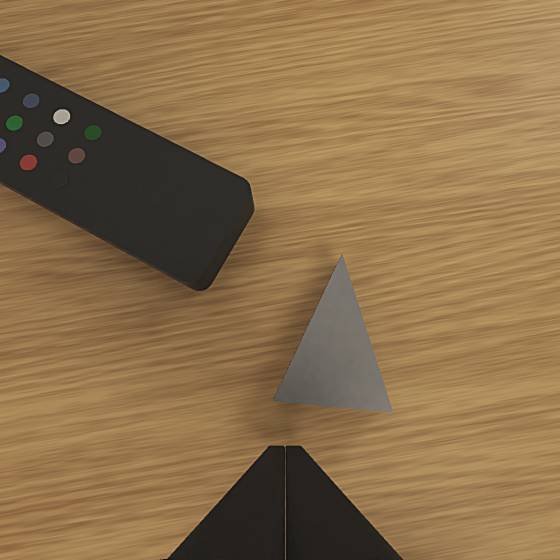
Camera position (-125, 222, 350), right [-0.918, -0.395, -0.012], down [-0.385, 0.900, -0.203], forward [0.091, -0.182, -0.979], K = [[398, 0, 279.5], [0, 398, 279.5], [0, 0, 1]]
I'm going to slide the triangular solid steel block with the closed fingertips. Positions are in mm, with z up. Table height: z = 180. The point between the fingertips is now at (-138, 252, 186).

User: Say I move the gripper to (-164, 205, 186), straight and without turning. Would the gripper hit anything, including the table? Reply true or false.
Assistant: true
